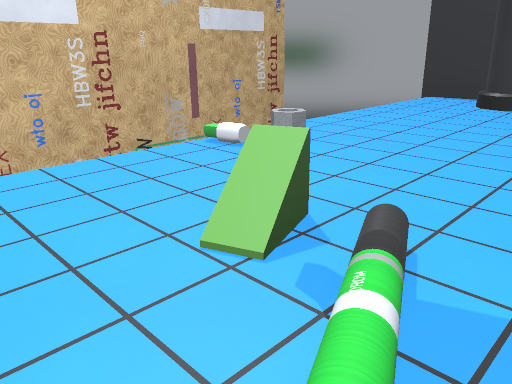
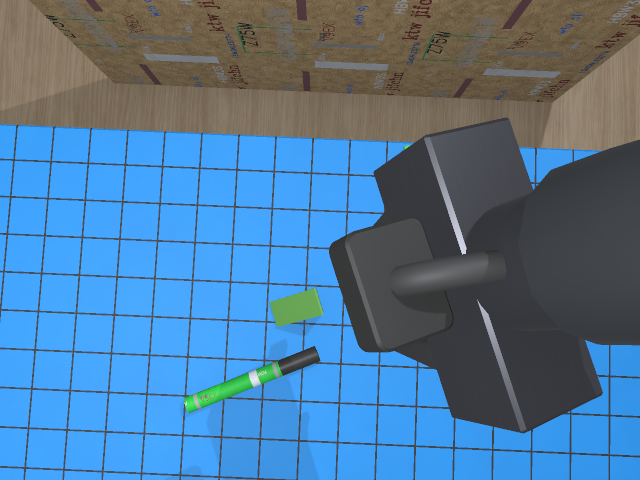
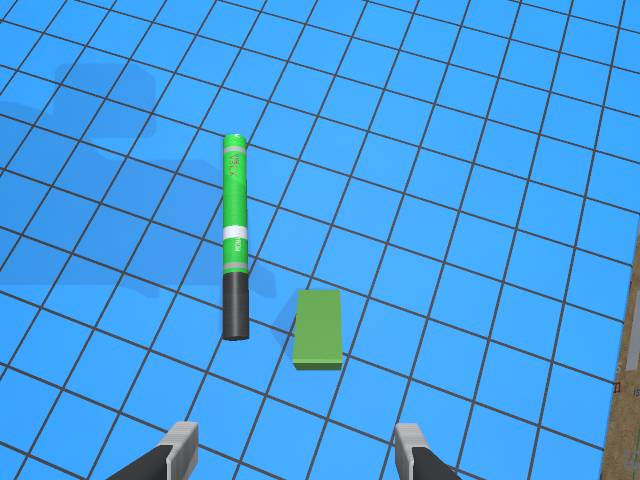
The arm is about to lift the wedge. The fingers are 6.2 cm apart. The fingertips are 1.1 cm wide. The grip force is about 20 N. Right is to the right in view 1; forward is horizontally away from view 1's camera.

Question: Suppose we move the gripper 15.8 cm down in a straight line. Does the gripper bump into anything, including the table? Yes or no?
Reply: Yes
